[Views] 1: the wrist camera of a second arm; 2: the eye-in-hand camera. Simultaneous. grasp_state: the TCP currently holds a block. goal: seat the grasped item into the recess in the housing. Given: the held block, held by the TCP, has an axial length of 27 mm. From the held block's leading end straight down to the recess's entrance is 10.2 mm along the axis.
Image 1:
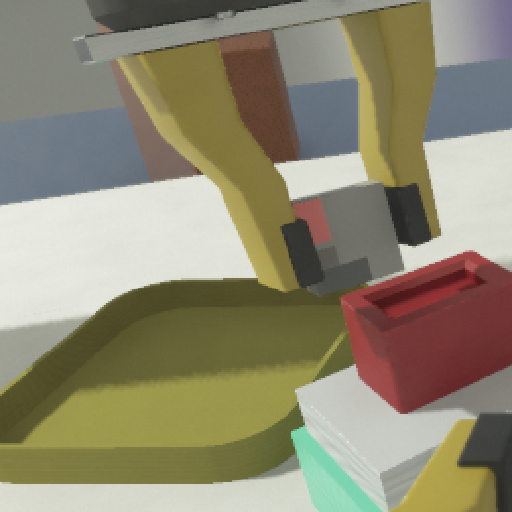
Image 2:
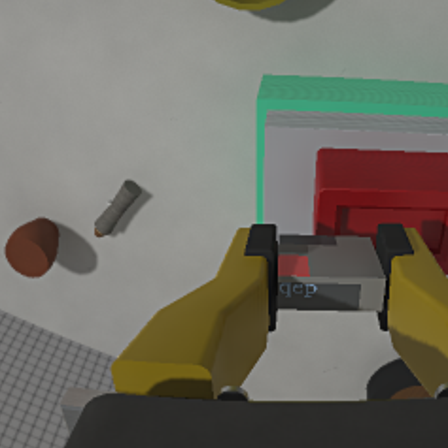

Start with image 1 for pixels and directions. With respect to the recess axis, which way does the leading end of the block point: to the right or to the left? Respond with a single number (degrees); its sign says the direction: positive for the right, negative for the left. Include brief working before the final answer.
Leading end at (357, 280)
20 mm back along its center line: (339, 215)
If it were straight, that would be at (342, 218)
The difference has a component of 3.3 px to the left
At about 3.66 px/mm, that's 3.3 / 3.66 = 0.9 mm
Its back end leans asin(0.9 / 20) = 3° that way, so its leading end points to the right
So: 3

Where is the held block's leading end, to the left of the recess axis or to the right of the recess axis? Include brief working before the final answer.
Leading end at (357, 280), recess at (431, 287)
Gap along the axis ≈ 10.2 mm
Pushed straight in, it lands at (364, 311)
Its miss has a component of 70.2 px to the left
Scale that way ≈ 3.37 px/mm
Offset = 70.2 / 3.37 = 20.8 mm
So: Left

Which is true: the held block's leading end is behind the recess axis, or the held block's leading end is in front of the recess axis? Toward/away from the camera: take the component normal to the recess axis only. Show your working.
Image 1: leading end at (357, 280), recess at (431, 287)
Image 2: leading end at (323, 250), recess at (394, 235)
Let g be the gap along the axis, d the offset away from image 1's camera, and s the offset to the right in image 1
s ≈ -20.8 mm
In image 1 it looks 5.5 mm out along the axis: 0.9 g + 0.43 d + 0.02 s = 5.5
In image 2 it looks -0.7 mm out along the axis: 0.57 g - 0.62 d + 0.54 s = -0.7
Solving: g = 10.2 mm, d = -7.6 mm
So: In front

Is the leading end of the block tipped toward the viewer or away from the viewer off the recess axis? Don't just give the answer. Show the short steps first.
If it were straight, the block would be seen about 66° from end-on
It's seen about 77° from end-on
Its back end leans 77 - 66 = 11° away from the viewer, so its leading end points toward the viewer
So: Toward

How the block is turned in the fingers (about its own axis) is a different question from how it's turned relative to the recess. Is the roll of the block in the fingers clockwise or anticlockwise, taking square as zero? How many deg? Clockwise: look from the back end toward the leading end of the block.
Clockwise, 3°
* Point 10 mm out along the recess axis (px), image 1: (425, 258)
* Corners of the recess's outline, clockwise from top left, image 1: (370, 296), (463, 262), (490, 277), (395, 314)
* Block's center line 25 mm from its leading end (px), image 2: (330, 290)
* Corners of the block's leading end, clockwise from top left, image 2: (278, 234), (369, 236), (366, 266), (277, 263)
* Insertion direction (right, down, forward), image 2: [0.00, -0.44, 0.90]
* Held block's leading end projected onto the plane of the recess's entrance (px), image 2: (322, 231)

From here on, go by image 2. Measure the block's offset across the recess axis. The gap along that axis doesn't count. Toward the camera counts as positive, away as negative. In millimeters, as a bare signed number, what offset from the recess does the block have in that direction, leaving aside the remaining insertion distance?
5.5

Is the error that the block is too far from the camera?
No
